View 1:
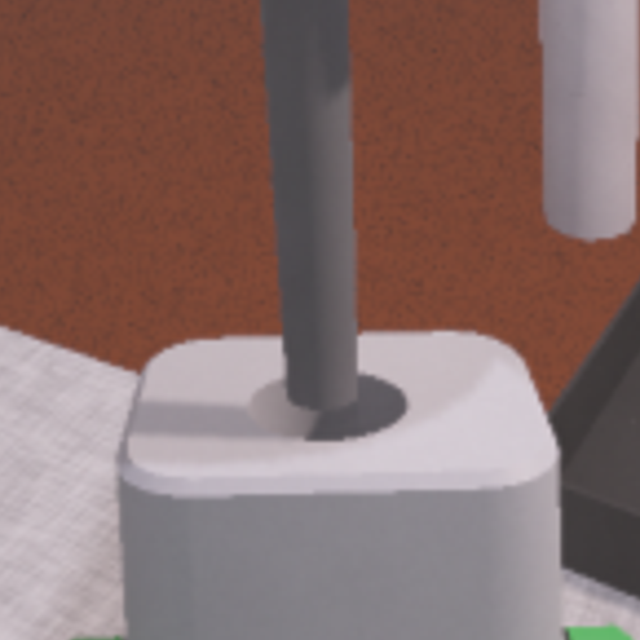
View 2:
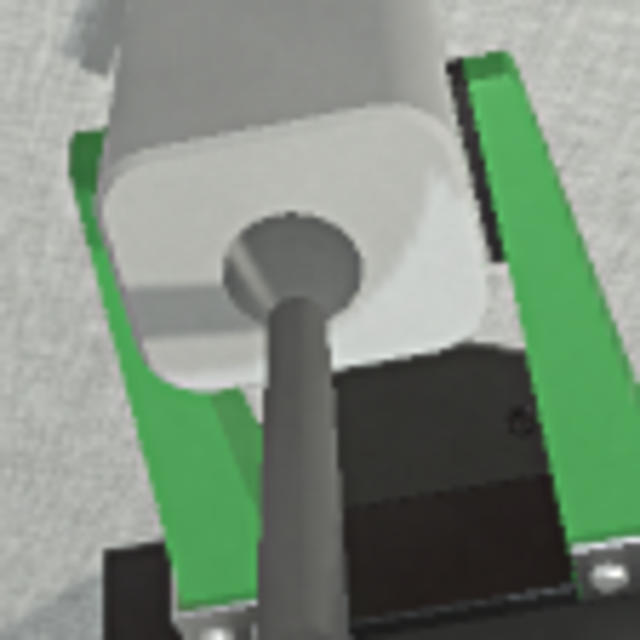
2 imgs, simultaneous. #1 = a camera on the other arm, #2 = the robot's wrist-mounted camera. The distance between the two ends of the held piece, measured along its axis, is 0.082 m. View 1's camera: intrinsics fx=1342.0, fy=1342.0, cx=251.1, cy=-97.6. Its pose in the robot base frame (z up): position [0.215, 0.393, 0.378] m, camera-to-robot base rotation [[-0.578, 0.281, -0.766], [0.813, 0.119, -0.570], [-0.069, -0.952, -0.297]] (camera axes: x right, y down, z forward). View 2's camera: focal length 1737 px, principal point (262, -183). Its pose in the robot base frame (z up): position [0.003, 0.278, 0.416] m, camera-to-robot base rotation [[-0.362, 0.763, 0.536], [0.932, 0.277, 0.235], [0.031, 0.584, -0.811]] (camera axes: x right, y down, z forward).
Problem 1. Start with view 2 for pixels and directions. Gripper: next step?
Shift the held piece 4.2 mm closer to the camera. Then push it straight in.
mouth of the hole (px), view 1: (327, 403)
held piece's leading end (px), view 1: (322, 394)
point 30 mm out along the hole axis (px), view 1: (312, 72)
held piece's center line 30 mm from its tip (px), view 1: (306, 50)
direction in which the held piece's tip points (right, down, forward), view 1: [0.05, 1.00, 0.06]
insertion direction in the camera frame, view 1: [0.05, 1.00, 0.06]
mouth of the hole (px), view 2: (292, 271)
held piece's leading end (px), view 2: (297, 322)
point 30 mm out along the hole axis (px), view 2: (295, 488)
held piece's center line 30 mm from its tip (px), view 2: (301, 550)
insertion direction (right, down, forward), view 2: [0.01, -0.38, 0.93]
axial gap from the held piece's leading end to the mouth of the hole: 2.7 mm
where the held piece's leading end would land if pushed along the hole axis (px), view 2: (297, 305)
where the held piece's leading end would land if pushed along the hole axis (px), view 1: (323, 425)
